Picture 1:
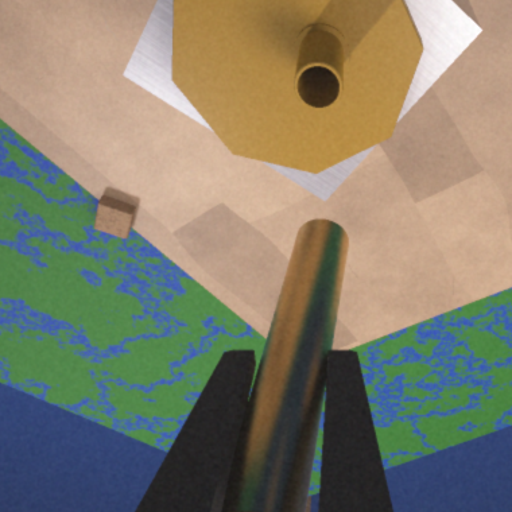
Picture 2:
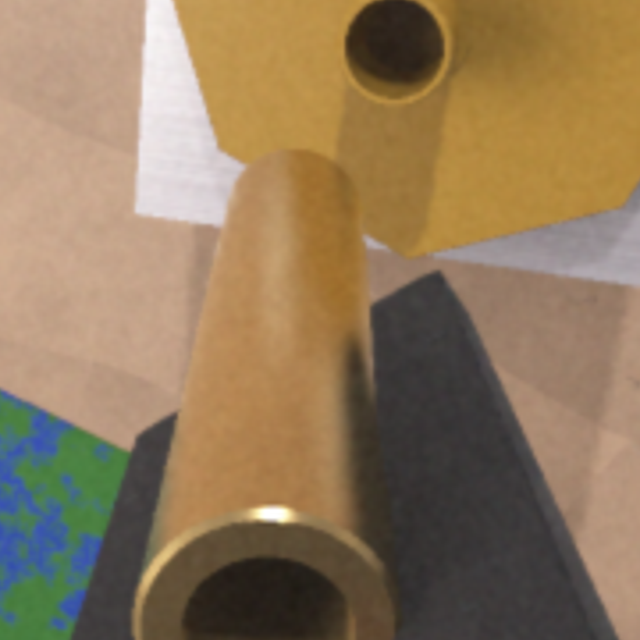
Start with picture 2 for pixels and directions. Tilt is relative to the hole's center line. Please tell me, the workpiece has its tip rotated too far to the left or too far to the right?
Too far to the left.
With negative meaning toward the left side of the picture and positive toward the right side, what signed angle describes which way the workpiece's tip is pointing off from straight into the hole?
-7°
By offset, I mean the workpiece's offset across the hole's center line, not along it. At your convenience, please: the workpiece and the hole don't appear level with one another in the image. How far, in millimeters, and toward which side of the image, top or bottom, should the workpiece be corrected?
Toward the top, 3.8 mm
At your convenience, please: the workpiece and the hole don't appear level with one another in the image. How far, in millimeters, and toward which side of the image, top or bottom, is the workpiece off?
Toward the bottom, 3.8 mm
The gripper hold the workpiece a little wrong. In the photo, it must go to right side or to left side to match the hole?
Right side
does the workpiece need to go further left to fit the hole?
no
